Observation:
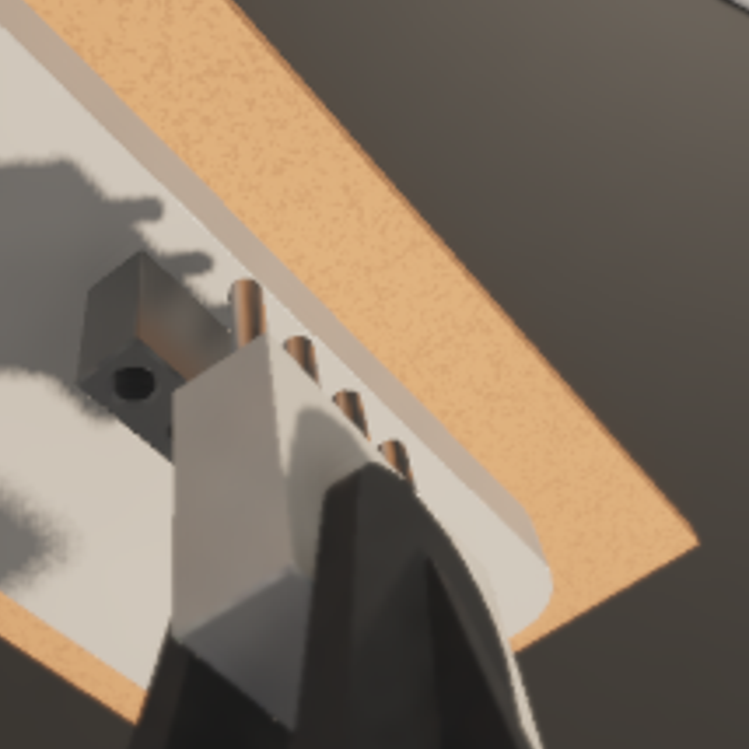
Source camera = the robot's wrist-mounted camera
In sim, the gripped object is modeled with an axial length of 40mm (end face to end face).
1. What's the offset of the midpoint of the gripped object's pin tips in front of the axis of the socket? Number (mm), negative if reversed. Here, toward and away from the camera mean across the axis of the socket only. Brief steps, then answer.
Leading end at (322, 376), socket at (217, 458)
Gap along the axis ≈ 0.7 mm
Pushed straight in, it lands at (321, 371)
Its miss has a component of 76.1 px toward the viewer
Scale that way ≈ 8.11 px/mm
Offset = 76.1 / 8.11 = 9.4 mm
So: 9.4
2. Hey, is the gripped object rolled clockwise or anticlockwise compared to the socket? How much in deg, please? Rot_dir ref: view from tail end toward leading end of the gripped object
clockwise, 3°
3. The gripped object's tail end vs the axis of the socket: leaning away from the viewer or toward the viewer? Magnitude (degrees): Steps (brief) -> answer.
If it were straight, the gripped object would be seen about 37° from end-on
It's seen about 37° from end-on
Its tail end leans 37 - 37 = 0°
So: 0°
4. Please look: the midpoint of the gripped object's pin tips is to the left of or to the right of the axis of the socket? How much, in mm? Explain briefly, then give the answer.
Leading end at (322, 376), socket at (217, 458)
Gap along the axis ≈ 0.7 mm
Pushed straight in, it lands at (321, 371)
Its miss has a component of 111.3 px to the right
Scale that way ≈ 10.32 px/mm
Offset = 111.3 / 10.32 = 10.8 mm
So: right, 10.8 mm
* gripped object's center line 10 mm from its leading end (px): (334, 444)
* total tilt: 0°
